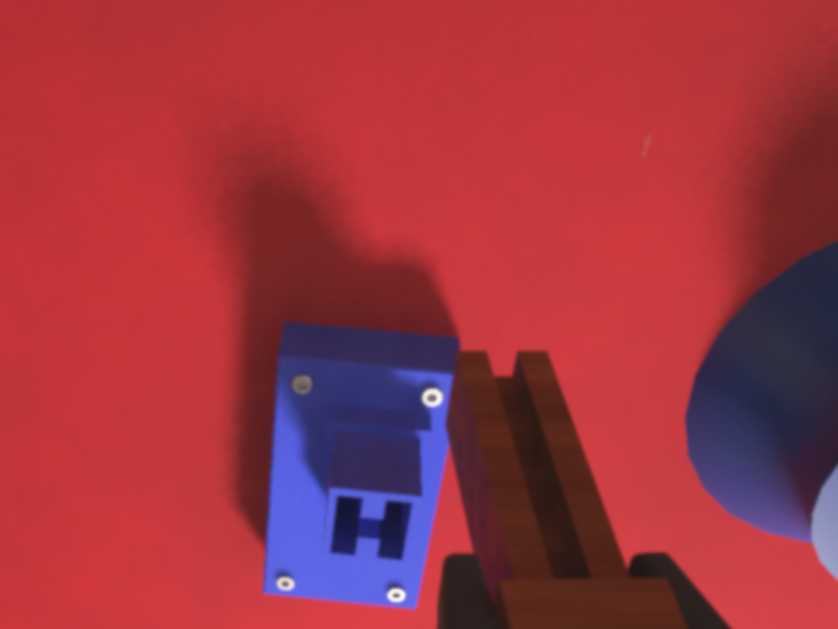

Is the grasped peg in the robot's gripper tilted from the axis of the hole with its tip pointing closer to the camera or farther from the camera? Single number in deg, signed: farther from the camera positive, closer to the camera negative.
-5
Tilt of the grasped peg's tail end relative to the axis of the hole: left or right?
Right
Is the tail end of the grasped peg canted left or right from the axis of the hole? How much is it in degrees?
6° right
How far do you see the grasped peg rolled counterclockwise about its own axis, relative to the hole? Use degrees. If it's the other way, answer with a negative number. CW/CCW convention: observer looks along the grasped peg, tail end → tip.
2
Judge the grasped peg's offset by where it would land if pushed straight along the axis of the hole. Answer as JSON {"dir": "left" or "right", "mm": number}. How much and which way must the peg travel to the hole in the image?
{"dir": "left", "mm": 22.7}
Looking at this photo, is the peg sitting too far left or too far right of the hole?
It's sitting too far right.
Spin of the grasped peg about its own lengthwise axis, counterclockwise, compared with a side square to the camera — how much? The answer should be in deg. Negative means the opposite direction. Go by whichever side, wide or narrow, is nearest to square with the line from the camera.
-22
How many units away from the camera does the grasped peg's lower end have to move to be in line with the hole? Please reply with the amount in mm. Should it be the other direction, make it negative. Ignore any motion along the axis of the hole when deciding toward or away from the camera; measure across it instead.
37.7
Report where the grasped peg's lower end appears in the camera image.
(494, 388)
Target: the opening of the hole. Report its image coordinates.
(370, 528)
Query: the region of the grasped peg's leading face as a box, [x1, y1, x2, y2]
[444, 350, 547, 424]
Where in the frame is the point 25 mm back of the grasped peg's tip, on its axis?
(523, 489)
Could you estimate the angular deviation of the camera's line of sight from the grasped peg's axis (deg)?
37
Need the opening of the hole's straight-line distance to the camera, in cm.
20.5 cm
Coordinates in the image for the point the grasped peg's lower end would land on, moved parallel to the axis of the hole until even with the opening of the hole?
(489, 350)
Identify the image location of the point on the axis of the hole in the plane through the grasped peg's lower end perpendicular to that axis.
(368, 570)
